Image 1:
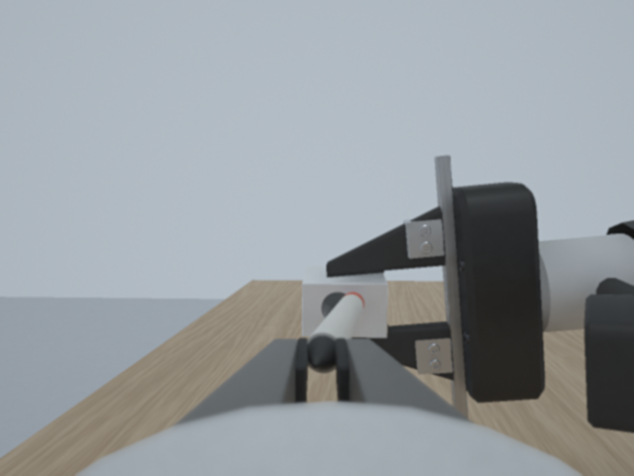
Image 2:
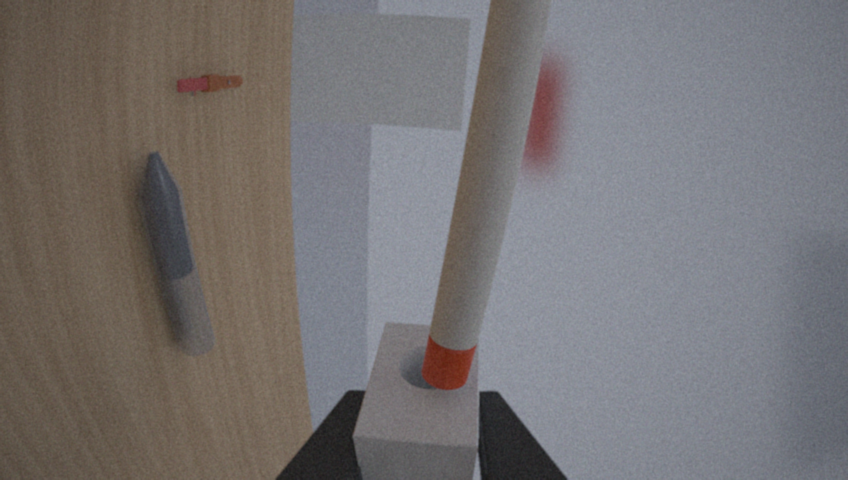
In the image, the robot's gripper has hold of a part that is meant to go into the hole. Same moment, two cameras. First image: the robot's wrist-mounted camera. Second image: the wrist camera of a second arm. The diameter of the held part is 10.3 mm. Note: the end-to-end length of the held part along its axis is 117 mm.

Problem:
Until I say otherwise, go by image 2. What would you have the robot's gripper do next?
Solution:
Swing the part's tail end 9° to the left and 6° nearer to the camera, pivoting on its leading end. Shift the part 3 mm to the left and 7 mm further from the camera. Then slide it straight in.
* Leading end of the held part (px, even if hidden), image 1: [353, 303]
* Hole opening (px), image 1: [337, 308]
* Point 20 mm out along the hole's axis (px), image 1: [338, 321]
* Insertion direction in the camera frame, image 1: [0.03, -0.13, 0.99]
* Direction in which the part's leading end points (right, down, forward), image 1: [0.14, 0.02, 0.99]
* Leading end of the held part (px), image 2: [443, 378]
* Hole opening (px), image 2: [430, 366]
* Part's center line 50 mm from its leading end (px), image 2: [493, 152]
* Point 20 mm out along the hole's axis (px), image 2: [432, 298]
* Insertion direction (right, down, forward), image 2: [0.00, 0.89, 0.45]
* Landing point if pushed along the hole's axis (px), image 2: [443, 388]
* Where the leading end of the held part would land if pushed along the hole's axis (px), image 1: [353, 301]
